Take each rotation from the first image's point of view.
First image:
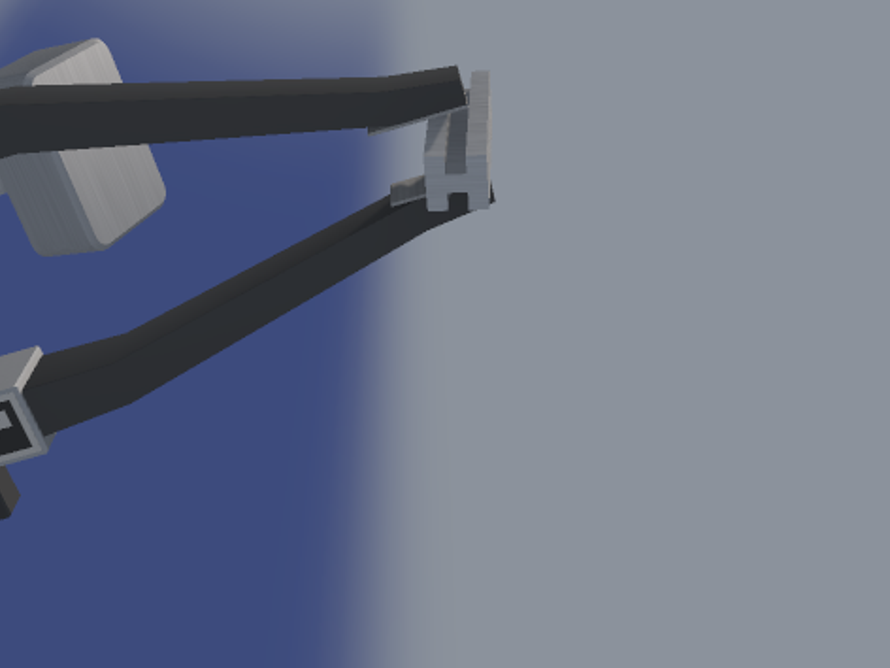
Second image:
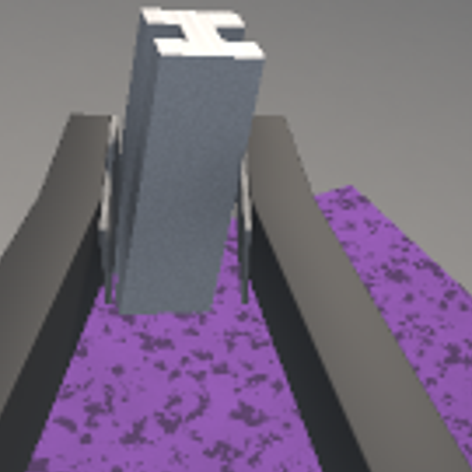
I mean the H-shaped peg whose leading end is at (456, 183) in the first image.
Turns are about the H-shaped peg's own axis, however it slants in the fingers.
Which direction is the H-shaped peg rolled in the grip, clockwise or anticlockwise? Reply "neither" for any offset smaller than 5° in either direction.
clockwise
